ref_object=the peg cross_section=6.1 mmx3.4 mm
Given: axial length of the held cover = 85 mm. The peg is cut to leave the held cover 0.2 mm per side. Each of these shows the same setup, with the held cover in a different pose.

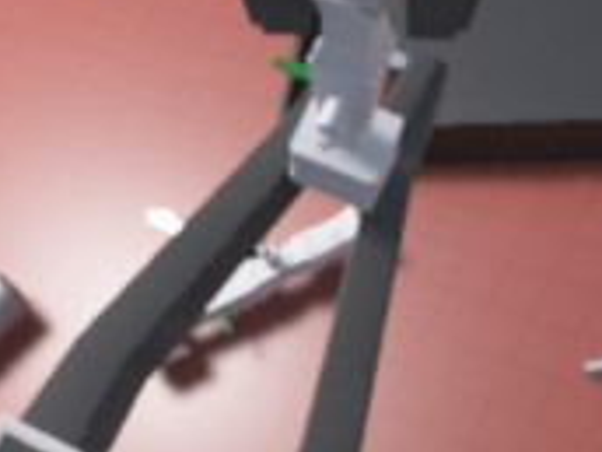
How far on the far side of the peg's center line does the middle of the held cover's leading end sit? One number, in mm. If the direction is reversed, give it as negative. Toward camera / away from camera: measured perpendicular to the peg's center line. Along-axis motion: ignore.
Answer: -25.3
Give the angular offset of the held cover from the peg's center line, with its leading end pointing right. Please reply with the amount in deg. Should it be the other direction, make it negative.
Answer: -1
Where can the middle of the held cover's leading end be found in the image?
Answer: x=343, y=166
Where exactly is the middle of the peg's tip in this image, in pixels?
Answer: x=392, y=57
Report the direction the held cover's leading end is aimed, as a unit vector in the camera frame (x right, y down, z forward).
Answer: [-0.01, 0.33, 0.94]

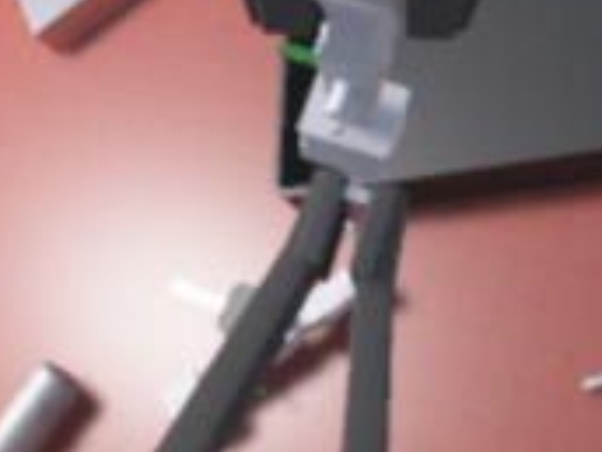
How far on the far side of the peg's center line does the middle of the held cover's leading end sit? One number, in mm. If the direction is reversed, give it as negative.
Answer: -1.2
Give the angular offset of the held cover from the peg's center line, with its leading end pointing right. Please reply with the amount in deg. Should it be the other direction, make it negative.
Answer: -4
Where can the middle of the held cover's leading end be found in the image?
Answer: x=353, y=137
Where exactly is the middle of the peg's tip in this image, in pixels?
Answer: x=357, y=194
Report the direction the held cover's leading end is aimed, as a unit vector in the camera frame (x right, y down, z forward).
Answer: [0.02, 0.25, 0.97]

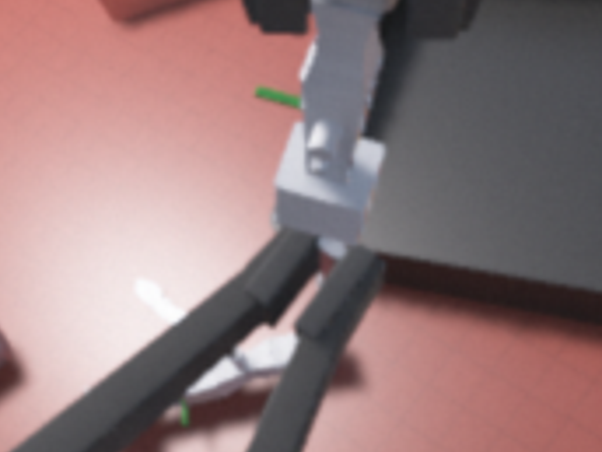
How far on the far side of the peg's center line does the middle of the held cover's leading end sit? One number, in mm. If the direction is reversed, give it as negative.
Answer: 1.3
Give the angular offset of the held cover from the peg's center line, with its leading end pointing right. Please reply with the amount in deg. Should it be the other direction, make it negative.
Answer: -4
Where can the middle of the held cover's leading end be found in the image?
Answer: x=325, y=203
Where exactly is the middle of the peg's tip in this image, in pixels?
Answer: x=332, y=246
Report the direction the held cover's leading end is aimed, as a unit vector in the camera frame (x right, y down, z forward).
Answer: [-0.05, 0.43, 0.90]

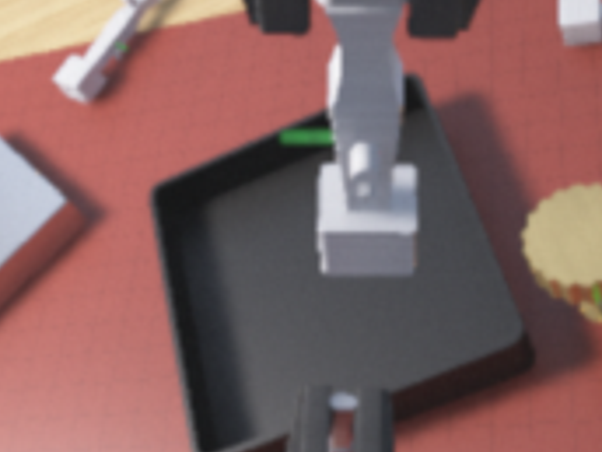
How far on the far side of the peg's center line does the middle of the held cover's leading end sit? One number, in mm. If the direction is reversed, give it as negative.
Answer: 4.8
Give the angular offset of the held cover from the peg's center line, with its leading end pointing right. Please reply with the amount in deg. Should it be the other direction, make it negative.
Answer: 3
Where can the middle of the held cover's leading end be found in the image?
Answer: x=368, y=243
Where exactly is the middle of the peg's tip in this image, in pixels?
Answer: x=343, y=401
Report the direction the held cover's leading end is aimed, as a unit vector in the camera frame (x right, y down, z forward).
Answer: [0.04, 0.53, 0.85]

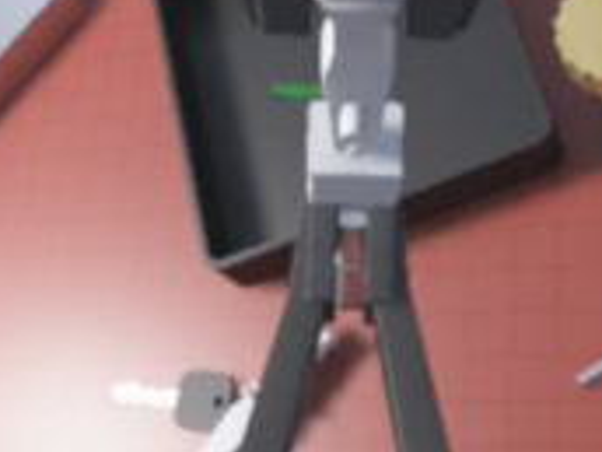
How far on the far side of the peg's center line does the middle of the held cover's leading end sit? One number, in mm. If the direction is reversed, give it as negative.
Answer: 0.0
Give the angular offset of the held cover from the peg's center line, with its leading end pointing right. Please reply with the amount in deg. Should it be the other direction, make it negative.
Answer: 0
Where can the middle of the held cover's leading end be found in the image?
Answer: x=353, y=170
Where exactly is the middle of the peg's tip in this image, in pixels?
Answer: x=352, y=219
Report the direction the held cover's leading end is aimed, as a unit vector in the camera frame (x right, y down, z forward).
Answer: [0.02, 0.34, 0.94]
